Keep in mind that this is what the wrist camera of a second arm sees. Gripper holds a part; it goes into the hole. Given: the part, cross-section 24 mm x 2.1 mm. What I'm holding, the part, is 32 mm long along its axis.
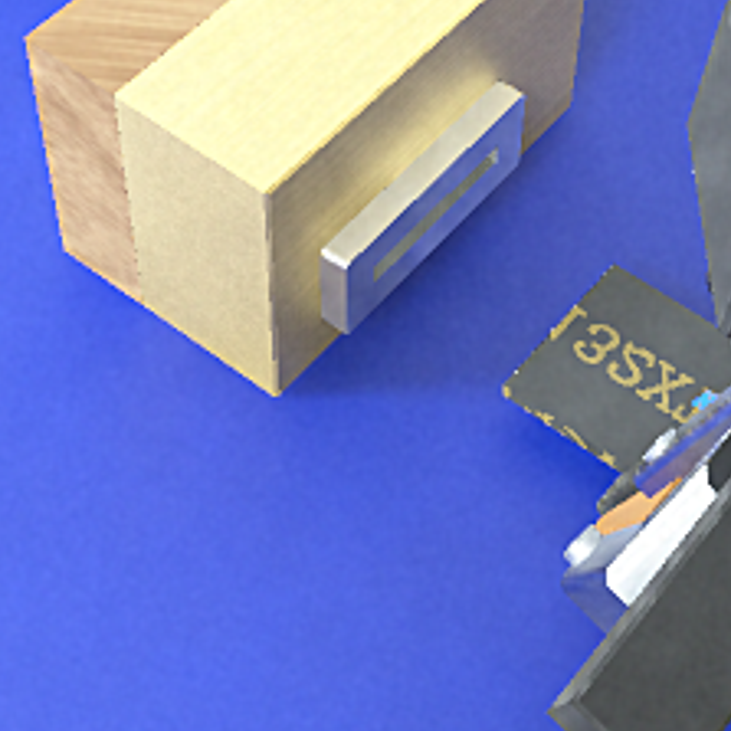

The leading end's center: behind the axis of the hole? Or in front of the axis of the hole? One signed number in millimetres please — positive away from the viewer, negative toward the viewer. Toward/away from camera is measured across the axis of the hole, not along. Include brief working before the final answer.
Leading end at (558, 326), hole at (437, 212)
Gap along the axis ≈ 19.4 mm
Pushed straight in, it lands at (436, 249)
Its miss has a component of 19.2 px away from the viewer
Scale that way ≈ 2.8 px/mm
Offset = 19.2 / 2.8 = 6.9 mm
Answer: 6.9
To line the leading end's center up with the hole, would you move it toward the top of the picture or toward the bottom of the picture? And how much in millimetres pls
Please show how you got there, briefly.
Leading end at (558, 326), hole at (437, 212)
Gap along the axis ≈ 19.4 mm
Pushed straight in, it lands at (436, 249)
Its miss has a component of 31.2 px toward the bottom of the picture
Scale that way ≈ 7.83 px/mm
Offset = 31.2 / 7.83 = 4.0 mm
Answer: 4.0 mm up
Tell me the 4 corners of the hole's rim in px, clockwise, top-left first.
(374, 266), (497, 145), (496, 162), (374, 282)
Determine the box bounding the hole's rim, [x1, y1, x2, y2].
[374, 145, 497, 282]
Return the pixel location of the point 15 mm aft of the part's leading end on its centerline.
(657, 390)
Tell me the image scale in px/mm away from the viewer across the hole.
2.9
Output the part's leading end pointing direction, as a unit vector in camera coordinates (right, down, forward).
[-0.80, -0.48, 0.36]
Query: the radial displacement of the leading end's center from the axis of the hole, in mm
7.9
